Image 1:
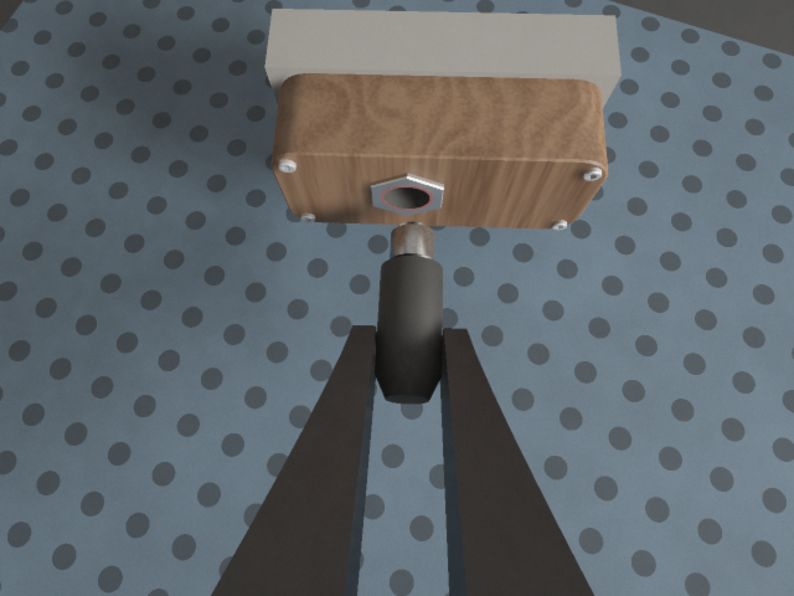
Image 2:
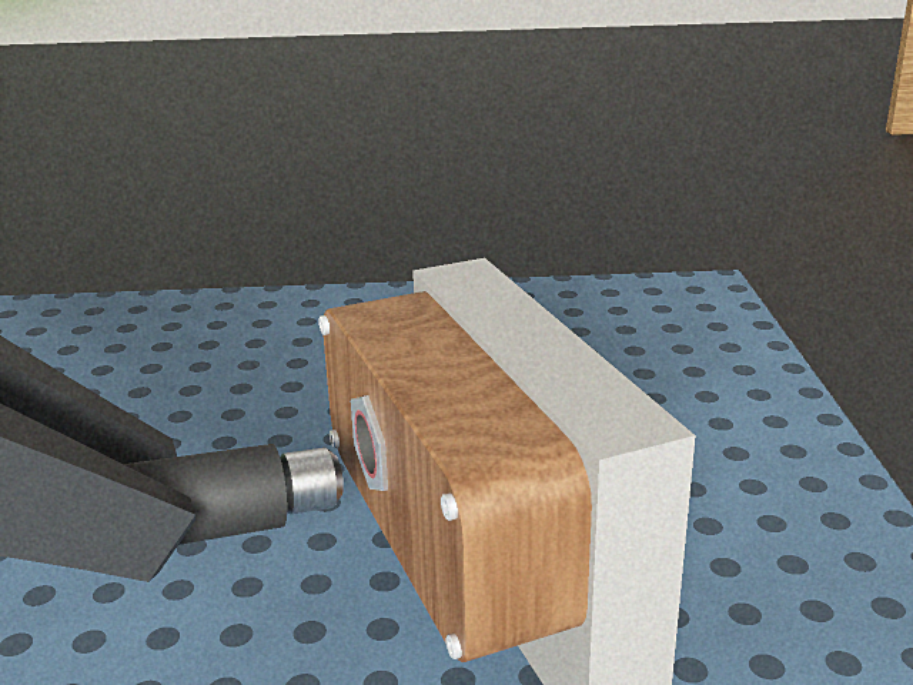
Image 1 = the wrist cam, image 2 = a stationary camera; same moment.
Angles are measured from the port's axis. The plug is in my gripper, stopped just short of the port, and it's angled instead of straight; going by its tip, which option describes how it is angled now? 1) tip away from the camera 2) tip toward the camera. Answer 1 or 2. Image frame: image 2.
1
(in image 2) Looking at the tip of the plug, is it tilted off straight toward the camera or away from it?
Away
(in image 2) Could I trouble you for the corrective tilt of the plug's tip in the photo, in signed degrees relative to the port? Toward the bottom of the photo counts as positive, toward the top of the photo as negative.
-5°
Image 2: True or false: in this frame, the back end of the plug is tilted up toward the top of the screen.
True
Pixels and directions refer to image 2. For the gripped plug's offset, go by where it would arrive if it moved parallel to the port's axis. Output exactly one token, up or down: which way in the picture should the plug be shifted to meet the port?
up
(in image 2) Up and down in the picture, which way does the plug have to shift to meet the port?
Up
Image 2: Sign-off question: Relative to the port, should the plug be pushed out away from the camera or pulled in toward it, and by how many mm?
In toward the camera, 1.1 mm
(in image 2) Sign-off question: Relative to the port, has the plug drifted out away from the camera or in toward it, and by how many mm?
Out away from the camera, 1.1 mm
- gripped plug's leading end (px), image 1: (413, 229)
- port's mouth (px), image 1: (406, 198)
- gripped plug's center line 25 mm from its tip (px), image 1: (410, 303)
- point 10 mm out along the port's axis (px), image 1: (405, 228)
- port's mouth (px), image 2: (365, 444)
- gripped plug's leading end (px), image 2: (337, 476)
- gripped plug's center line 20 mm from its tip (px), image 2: (250, 489)
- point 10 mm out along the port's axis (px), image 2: (324, 453)
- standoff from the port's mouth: 7.9 mm
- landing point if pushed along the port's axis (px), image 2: (369, 468)
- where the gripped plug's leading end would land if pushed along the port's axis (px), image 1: (414, 206)
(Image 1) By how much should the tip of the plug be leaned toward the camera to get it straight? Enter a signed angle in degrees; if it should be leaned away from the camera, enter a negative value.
5°
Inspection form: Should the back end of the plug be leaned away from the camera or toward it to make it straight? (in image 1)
The back end should be leaned 5° away from the camera.
